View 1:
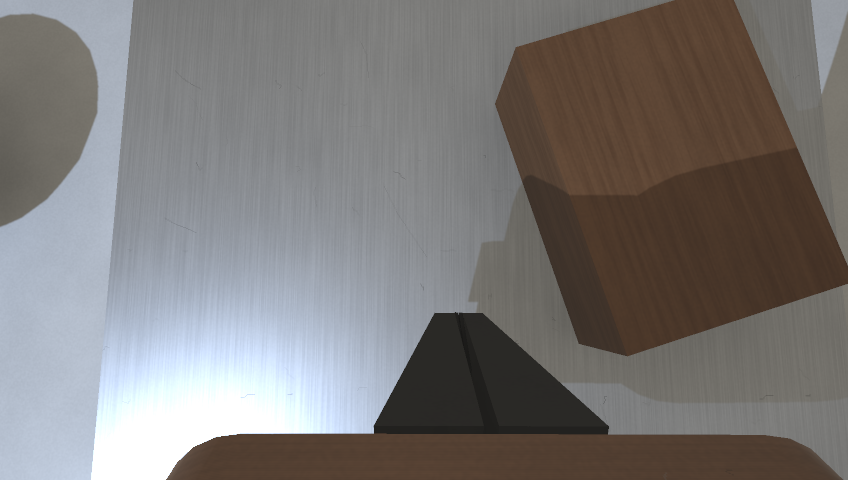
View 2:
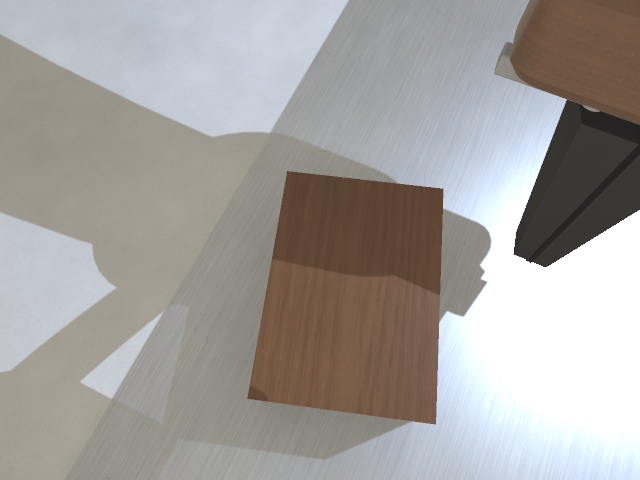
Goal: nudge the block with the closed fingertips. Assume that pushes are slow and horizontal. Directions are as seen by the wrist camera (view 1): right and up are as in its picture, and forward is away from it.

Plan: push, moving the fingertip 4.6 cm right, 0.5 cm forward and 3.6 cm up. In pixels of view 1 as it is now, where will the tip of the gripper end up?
[618, 205]

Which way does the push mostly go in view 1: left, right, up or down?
right

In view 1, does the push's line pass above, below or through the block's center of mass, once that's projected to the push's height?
Through it

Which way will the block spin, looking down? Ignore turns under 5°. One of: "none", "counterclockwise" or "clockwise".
none
